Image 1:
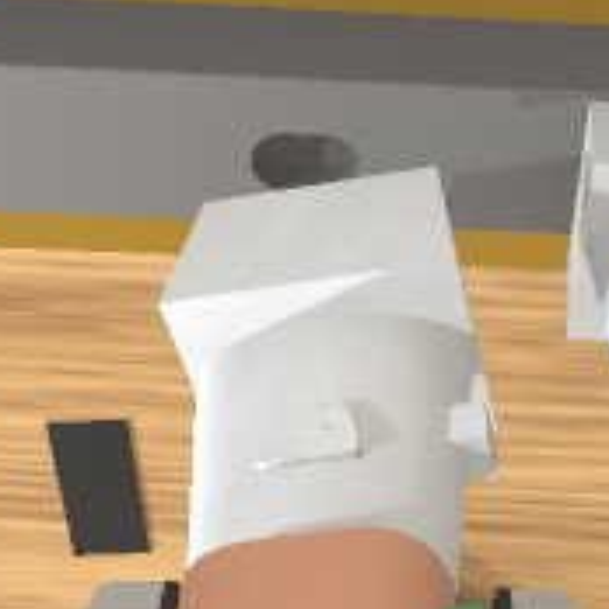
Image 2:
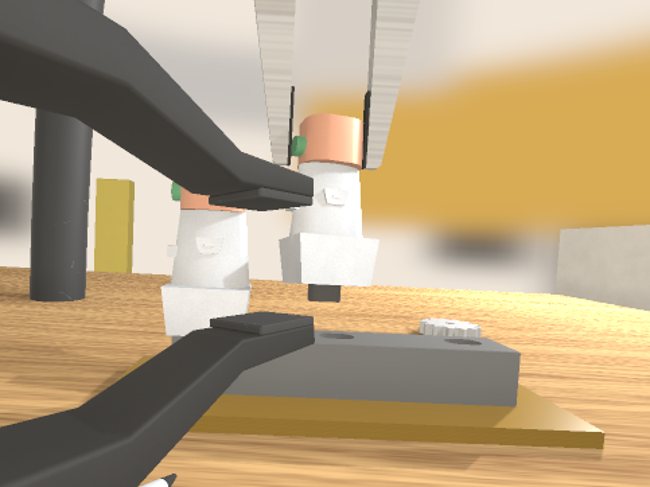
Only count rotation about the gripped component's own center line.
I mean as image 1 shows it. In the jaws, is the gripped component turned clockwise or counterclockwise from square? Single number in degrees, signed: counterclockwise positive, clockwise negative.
+15
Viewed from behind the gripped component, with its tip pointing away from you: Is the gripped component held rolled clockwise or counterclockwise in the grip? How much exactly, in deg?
counterclockwise, 15°
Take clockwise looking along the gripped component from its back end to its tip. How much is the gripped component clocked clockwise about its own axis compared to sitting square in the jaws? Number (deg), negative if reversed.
-15
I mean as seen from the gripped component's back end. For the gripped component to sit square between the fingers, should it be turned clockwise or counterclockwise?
clockwise
